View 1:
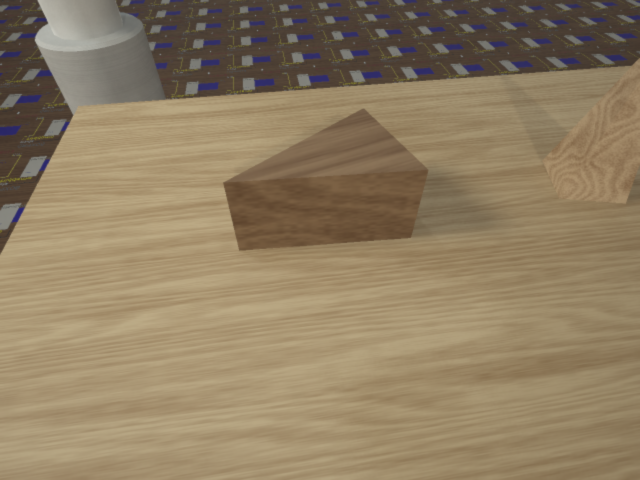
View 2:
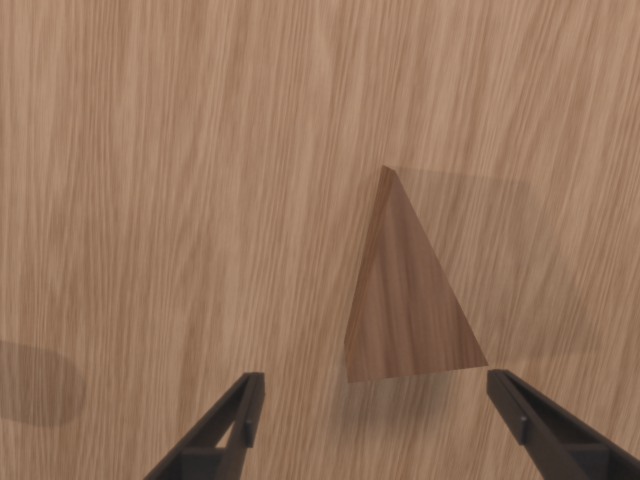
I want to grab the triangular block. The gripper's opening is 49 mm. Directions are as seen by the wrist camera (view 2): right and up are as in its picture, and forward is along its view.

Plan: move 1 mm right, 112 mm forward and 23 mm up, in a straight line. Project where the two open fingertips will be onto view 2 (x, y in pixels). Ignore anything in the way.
(295, 260) and (406, 259)

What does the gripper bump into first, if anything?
The triangular block

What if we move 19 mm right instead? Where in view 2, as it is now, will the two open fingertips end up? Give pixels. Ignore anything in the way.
(349, 383) and (571, 381)

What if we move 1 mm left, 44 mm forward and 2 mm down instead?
(276, 350) and (435, 348)

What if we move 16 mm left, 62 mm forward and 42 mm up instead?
(239, 209) and (380, 207)

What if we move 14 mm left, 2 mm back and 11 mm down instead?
(199, 437) and (424, 435)
